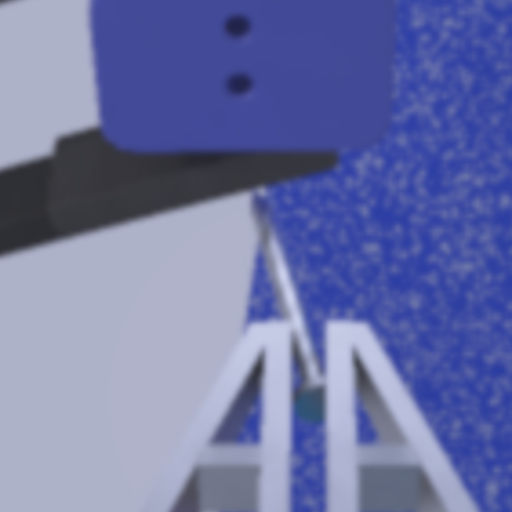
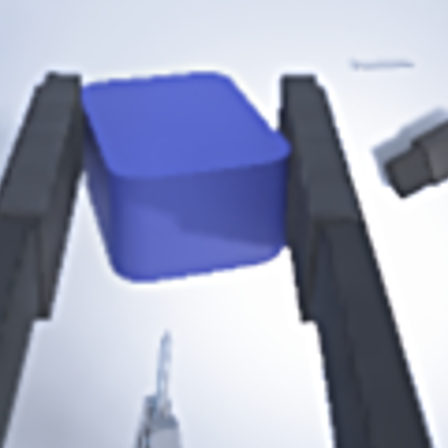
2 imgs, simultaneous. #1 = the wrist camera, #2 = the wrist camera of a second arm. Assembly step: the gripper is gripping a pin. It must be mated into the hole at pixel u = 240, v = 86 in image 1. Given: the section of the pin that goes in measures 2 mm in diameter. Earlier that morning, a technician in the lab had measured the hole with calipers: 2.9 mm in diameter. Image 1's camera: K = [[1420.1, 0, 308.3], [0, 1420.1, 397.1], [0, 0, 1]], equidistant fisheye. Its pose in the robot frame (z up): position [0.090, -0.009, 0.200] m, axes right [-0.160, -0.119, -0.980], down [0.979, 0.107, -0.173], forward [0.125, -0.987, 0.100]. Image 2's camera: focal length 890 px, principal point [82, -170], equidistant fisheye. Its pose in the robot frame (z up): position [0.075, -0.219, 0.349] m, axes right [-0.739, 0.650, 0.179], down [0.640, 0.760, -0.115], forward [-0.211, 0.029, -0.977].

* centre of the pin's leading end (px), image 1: [254, 189]
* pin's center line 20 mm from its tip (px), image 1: [294, 319]
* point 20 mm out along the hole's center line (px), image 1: [232, 190]
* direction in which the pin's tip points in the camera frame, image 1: [-0.21, -0.69, 0.70]
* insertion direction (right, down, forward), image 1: [0.00, -0.70, 0.72]
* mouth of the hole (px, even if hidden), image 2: [161, 220]
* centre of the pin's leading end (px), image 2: [167, 329]
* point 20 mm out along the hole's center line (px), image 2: [161, 329]
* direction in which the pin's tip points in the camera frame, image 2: [0.00, -0.96, -0.29]
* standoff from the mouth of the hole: 21.9 mm
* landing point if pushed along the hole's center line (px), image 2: [168, 211]
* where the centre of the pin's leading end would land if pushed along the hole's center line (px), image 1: [260, 75]

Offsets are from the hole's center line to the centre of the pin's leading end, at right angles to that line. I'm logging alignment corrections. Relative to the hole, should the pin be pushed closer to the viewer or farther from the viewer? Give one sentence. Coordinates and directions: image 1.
It should be pushed farther from the viewer.

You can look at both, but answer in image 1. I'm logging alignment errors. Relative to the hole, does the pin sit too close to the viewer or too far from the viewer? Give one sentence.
It sits too close to the viewer.

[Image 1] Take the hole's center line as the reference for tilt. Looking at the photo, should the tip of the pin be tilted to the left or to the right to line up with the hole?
To the right.

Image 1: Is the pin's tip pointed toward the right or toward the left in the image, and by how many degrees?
Toward the left, 12°

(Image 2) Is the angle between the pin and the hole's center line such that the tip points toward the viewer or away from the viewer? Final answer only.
toward

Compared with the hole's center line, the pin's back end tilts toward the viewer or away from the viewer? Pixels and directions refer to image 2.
away
